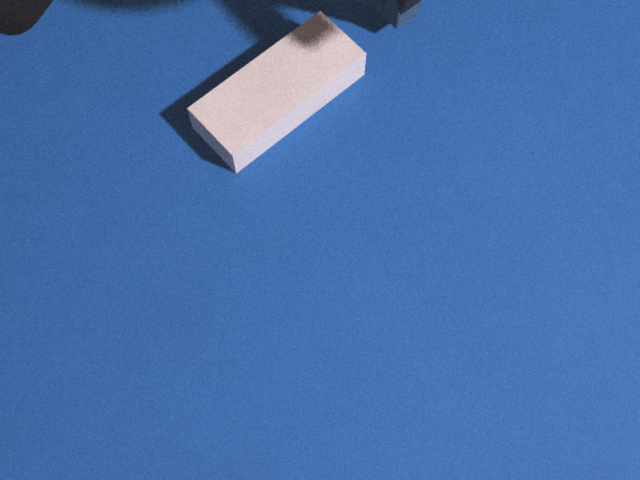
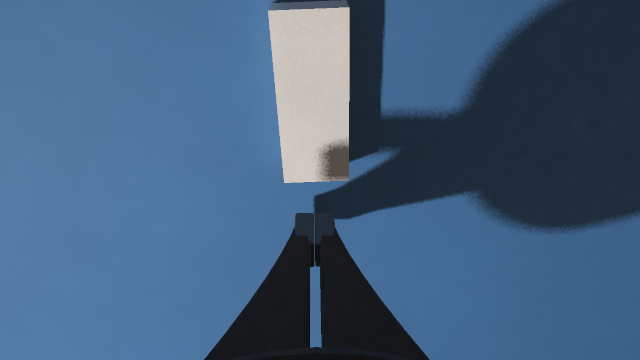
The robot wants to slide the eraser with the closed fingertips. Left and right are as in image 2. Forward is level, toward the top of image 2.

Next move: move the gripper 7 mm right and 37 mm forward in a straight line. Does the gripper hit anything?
Yes
